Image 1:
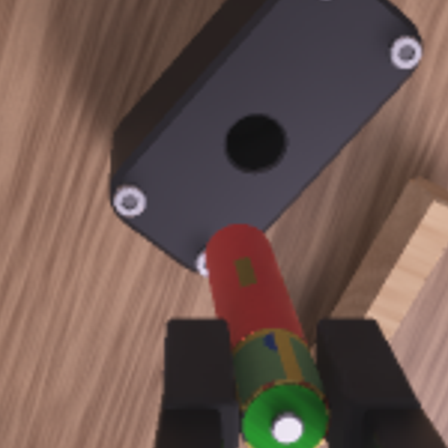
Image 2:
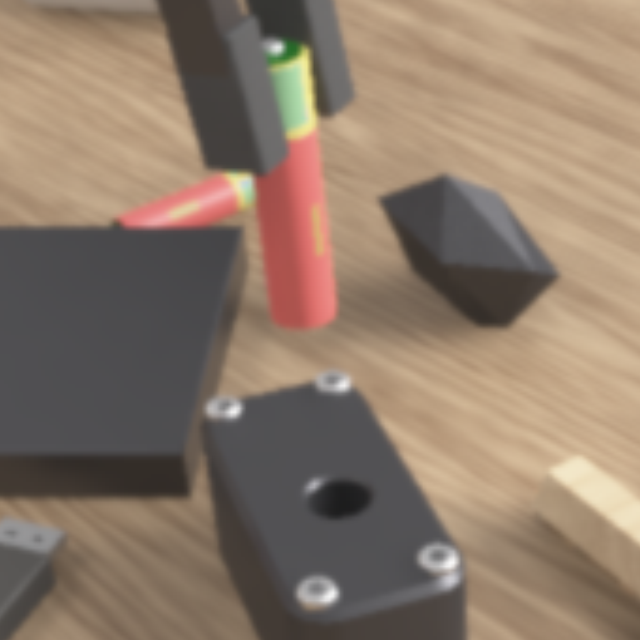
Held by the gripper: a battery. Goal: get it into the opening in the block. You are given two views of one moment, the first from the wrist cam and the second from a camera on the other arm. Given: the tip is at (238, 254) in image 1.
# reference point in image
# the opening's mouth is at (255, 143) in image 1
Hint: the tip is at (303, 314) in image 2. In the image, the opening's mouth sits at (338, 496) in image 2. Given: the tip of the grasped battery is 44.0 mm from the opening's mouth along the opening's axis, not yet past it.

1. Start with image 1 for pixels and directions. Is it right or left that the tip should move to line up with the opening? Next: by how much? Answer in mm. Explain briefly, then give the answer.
Tip at (238, 254), opening at (255, 143)
Gap along the axis ≈ 44.0 mm
Pushed straight in, it lands at (214, 155)
Its miss has a component of 43.0 px left
Scale that way ≈ 4.97 px/mm
Offset = 43.0 / 4.97 = 8.7 mm
So: right, 8.7 mm
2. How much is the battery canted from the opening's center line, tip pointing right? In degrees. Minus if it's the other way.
-1
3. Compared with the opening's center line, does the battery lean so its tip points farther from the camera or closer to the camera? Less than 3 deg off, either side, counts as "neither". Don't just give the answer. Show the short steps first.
Tip at (238, 254)
30 mm back along its center line: (266, 355)
If it were straight, that would be at (264, 362)
The difference has a component of 5.2 px closer to the camera
At about 6.97 px/mm, that's 5.2 / 6.97 = 0.7 mm
Its back end leans asin(0.7 / 30) = 1° that way, so its tip points farther from the camera
So: neither
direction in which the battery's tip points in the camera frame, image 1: [-0.09, -0.25, 0.96]
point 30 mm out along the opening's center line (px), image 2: (324, 357)
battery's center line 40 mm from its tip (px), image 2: (273, 78)
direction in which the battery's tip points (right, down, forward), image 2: [0.03, 0.77, 0.63]
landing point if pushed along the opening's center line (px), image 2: (325, 526)
